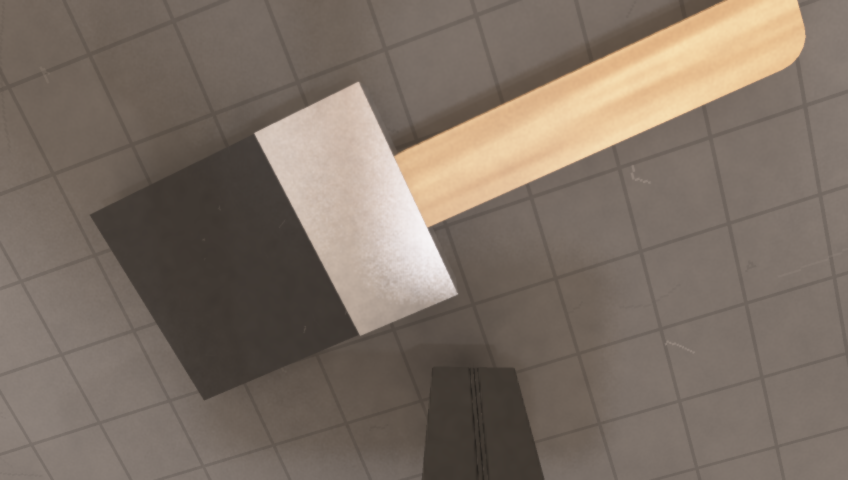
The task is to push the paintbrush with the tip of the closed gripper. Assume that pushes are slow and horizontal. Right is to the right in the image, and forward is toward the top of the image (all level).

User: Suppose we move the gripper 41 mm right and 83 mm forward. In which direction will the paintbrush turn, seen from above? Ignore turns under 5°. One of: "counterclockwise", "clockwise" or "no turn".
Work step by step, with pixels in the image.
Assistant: The push goes from (471, 395) to (668, 56).
In the image, it goes mostly up.
The center of mass is at (384, 201).
The push's line passes right of the center of mass.
Pushing up, right of the center of mass, turns it counterclockwise.
Answer: counterclockwise
